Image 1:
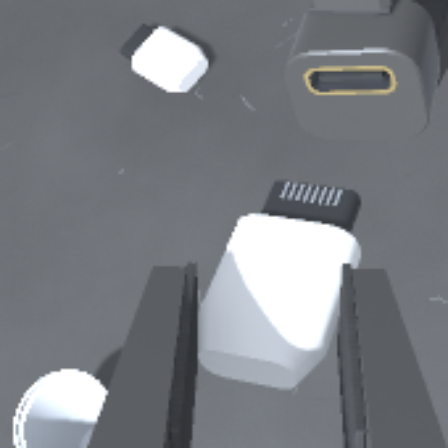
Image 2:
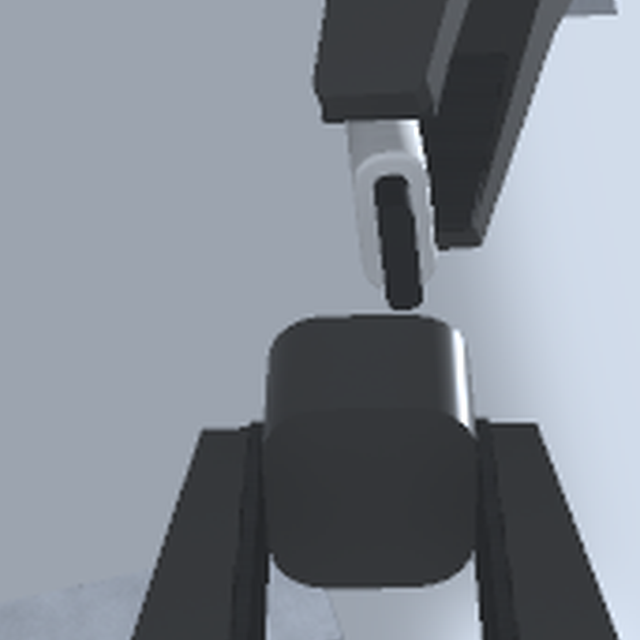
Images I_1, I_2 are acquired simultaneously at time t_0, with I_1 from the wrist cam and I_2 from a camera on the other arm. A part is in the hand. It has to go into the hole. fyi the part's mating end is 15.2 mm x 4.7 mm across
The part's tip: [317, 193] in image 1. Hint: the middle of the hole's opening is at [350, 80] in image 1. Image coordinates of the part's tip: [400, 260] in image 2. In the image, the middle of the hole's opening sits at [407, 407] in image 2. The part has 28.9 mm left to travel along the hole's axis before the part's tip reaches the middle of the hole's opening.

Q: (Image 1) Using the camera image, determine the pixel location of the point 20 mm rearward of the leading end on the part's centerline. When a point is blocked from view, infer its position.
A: [279, 288]
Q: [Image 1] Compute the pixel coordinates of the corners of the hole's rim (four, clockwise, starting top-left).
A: [306, 71], [388, 68], [393, 89], [312, 92]
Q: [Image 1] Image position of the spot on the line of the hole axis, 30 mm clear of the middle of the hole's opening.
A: [316, 198]
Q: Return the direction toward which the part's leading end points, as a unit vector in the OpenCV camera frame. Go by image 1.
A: [0.30, -0.75, 0.59]
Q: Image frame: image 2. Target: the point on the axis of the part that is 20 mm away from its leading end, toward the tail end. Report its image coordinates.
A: [390, 190]
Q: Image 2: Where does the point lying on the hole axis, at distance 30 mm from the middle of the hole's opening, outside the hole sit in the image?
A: [400, 255]
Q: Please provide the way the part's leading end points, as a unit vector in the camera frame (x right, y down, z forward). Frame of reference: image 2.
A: [0.06, 0.54, -0.84]
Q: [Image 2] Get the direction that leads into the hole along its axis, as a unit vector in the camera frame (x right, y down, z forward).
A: [0.02, 0.62, -0.78]
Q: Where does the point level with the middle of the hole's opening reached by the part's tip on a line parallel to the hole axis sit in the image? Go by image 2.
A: [407, 407]
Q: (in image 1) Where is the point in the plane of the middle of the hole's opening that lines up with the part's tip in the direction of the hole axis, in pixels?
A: [350, 80]
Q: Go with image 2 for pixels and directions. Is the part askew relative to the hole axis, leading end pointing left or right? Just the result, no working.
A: Right
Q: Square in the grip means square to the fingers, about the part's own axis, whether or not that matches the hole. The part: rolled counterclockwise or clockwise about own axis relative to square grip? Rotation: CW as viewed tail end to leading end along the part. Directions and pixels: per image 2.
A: Counterclockwise
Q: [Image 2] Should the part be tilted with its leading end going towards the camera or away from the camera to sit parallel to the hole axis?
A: Away
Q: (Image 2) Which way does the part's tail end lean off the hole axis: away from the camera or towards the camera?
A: Away
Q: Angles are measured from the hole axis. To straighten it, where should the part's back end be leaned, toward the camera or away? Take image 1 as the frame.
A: It should be leaned toward the camera.
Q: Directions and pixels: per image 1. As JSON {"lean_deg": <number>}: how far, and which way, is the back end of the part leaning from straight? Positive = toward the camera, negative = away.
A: {"lean_deg": -5}
